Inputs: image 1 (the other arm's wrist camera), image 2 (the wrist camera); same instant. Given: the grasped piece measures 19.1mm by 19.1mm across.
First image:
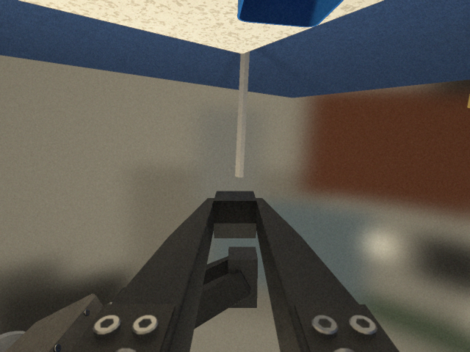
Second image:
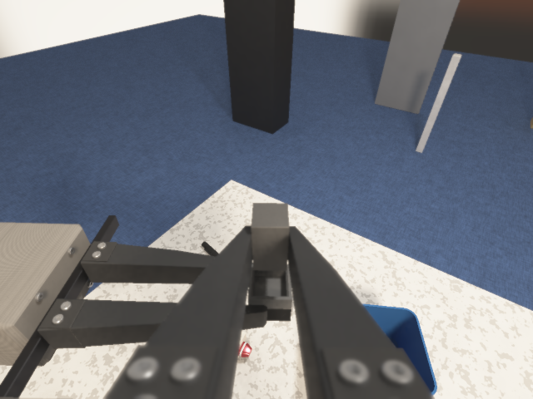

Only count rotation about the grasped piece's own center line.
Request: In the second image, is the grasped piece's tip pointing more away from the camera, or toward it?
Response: Away
